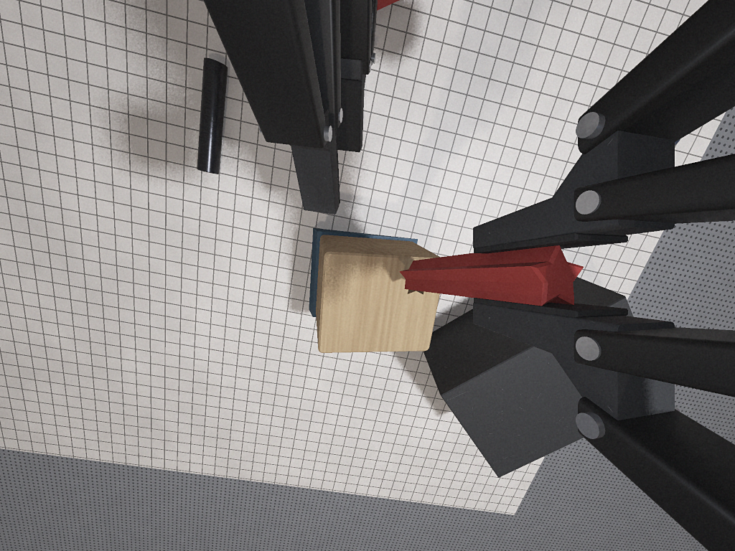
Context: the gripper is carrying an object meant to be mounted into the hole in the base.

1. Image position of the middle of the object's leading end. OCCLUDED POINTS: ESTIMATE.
(412, 276)
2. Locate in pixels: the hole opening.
(417, 283)
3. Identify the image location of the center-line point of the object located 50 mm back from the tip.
(463, 276)
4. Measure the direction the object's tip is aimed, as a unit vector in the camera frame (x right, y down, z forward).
[-0.24, 0.00, 0.97]
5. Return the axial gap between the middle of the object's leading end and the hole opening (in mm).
9.8 mm
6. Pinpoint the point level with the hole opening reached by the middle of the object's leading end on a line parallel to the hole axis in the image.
(406, 271)
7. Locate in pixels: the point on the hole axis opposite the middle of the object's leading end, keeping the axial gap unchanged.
(423, 288)
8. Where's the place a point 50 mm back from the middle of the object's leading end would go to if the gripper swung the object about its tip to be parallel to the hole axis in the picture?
(456, 314)
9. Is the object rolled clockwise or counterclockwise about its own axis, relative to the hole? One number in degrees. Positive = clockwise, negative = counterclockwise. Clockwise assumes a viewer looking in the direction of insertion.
-2.3
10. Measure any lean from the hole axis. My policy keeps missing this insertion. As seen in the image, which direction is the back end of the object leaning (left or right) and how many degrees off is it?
Right, 3.1 degrees
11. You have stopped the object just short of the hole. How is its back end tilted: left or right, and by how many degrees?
Right, 3.1°
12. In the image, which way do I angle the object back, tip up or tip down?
Tip up
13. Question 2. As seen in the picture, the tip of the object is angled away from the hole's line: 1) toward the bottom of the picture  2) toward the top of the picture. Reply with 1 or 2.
1
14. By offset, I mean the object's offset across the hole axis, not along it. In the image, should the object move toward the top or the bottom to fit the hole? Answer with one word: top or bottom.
bottom
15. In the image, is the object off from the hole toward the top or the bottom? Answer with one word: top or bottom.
top
